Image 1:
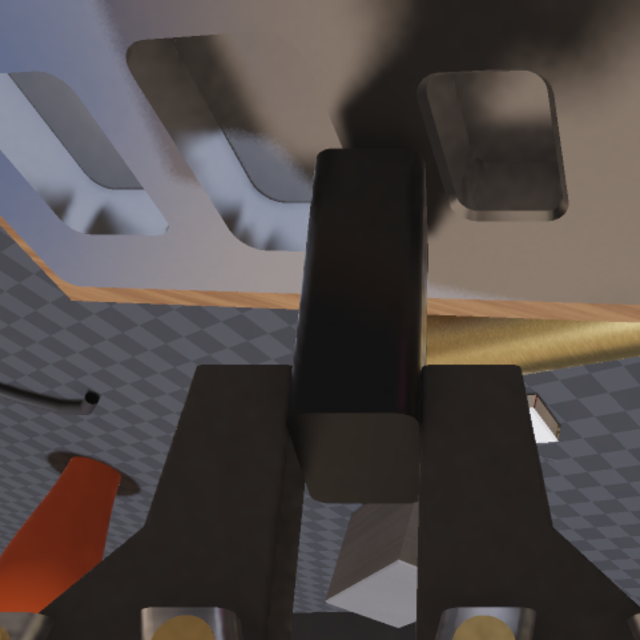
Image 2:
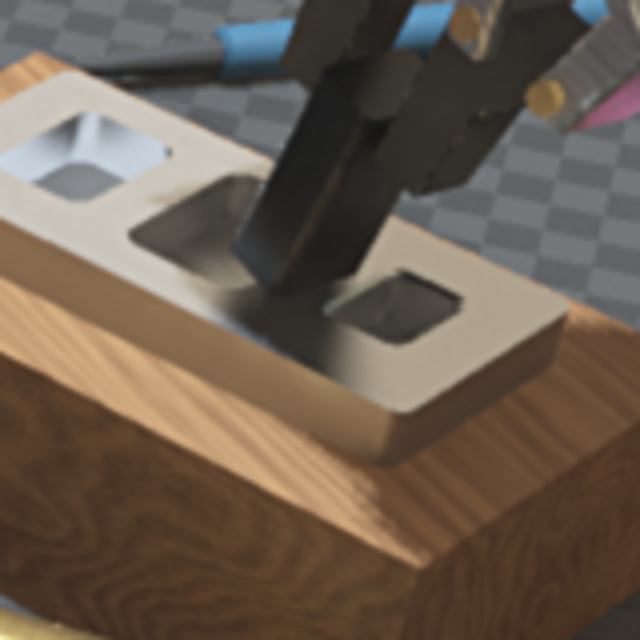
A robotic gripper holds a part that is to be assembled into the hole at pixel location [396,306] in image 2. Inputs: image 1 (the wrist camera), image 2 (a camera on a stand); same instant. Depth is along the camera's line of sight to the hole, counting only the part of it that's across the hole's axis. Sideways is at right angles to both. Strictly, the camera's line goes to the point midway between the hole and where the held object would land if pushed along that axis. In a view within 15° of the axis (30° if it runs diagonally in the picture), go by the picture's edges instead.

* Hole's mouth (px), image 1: (496, 153)
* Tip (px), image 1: (375, 211)
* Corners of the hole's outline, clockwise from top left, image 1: (419, 81), (542, 74), (563, 216), (459, 216)
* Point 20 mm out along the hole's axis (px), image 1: (452, 312)
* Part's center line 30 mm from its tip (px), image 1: (361, 448)
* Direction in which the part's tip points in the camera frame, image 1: [0.00, -0.88, 0.47]
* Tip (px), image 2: (293, 260)
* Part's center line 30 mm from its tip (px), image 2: (384, 92)
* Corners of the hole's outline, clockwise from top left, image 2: (324, 310), (395, 267), (468, 301), (397, 346)
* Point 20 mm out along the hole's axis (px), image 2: (432, 179)
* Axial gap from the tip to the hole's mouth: 2.7 mm
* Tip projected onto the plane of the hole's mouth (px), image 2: (289, 277)
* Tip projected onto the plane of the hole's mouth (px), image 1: (381, 192)
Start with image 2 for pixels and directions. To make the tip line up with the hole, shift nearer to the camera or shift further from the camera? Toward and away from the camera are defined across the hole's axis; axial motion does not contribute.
Nearer
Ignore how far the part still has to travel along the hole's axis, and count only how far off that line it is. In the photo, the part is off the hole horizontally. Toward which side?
The left side
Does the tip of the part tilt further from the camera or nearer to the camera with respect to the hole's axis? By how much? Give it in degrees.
Further, 6 deg
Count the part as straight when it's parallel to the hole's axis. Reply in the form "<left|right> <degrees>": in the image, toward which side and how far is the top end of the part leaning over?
right 12
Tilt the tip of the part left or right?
Right
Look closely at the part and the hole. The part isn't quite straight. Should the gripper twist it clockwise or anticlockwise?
anticlockwise
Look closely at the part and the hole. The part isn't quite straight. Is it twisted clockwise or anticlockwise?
clockwise
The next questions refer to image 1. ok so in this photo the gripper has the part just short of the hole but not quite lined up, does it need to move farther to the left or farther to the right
farther to the right
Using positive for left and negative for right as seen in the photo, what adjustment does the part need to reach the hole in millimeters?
-10.1 mm
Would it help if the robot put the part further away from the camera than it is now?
No
